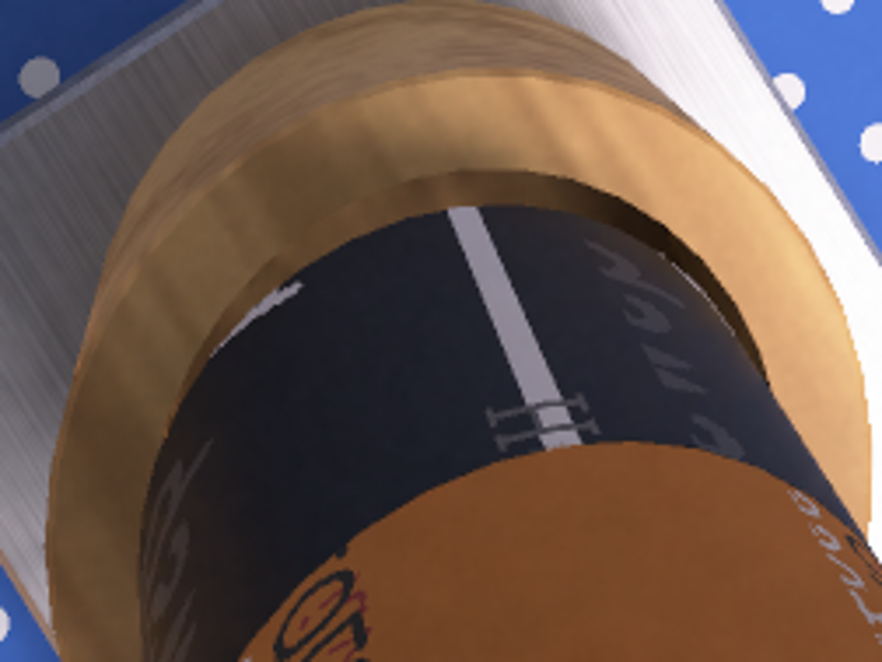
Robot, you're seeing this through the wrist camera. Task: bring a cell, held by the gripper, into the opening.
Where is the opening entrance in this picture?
[475, 496]
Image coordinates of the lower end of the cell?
[465, 515]
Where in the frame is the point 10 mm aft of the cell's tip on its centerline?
[499, 621]
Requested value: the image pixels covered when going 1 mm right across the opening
19.1
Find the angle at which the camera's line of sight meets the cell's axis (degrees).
30
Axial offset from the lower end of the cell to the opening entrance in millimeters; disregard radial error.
5.0 mm
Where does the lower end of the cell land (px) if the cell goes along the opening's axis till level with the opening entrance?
[456, 484]
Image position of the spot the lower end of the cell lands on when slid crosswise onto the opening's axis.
[485, 527]
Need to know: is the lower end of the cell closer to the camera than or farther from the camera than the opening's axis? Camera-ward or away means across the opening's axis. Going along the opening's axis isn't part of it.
closer
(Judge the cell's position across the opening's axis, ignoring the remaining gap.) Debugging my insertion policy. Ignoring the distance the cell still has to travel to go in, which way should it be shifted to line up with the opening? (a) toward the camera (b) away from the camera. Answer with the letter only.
b
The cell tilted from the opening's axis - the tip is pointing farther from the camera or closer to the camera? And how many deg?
11° closer
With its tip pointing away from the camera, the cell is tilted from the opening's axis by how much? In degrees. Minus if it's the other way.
-11
